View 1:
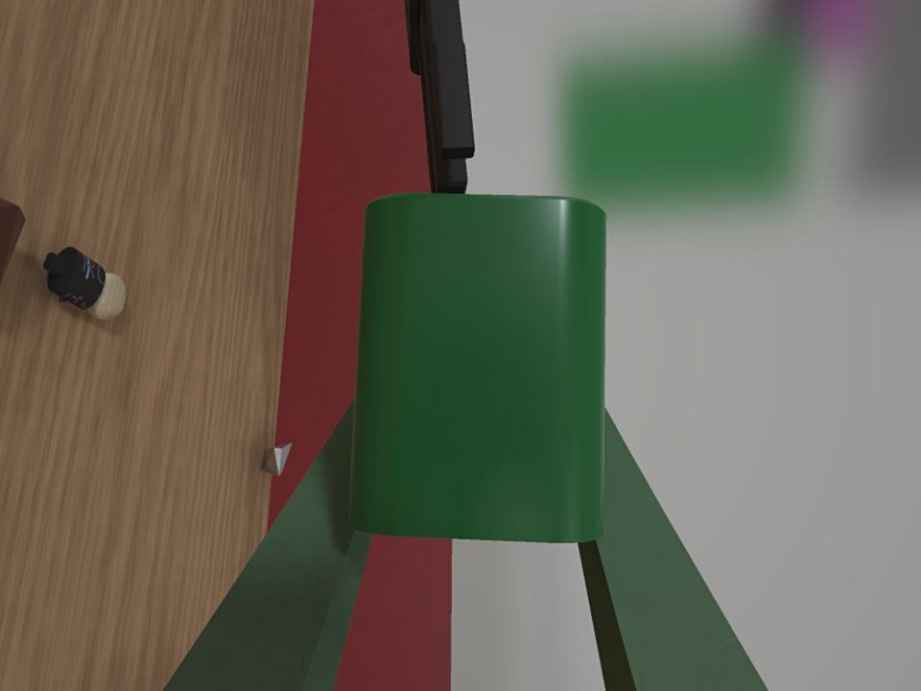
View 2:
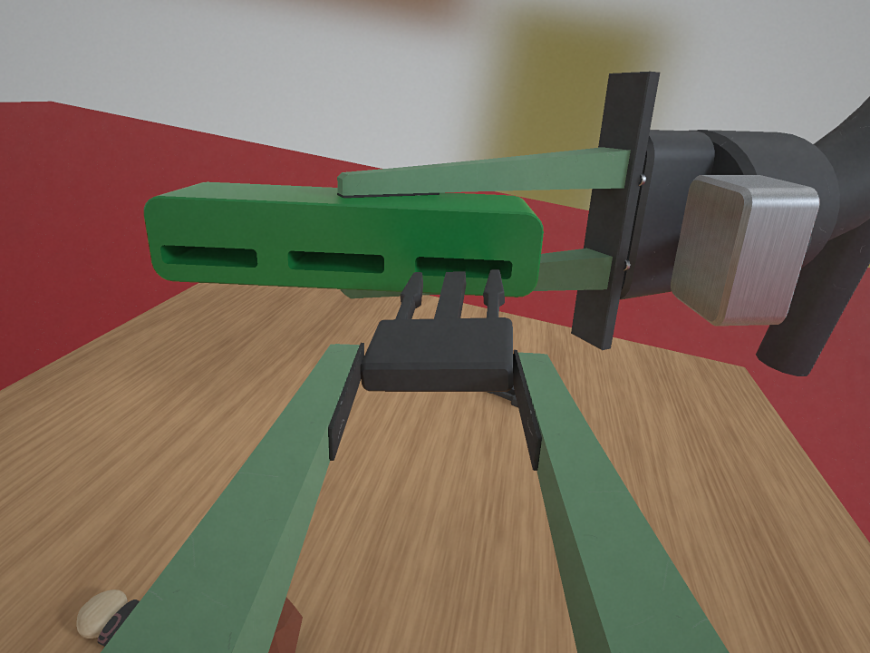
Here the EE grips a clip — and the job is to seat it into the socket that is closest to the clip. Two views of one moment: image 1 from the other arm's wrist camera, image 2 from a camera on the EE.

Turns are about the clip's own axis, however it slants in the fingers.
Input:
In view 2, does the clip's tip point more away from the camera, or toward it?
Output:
Away
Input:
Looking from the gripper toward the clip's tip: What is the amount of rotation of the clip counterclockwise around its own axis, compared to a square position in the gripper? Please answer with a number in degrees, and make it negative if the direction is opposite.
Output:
7.0
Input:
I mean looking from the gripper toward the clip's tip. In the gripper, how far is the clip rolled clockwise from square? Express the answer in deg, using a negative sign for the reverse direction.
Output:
-7.0
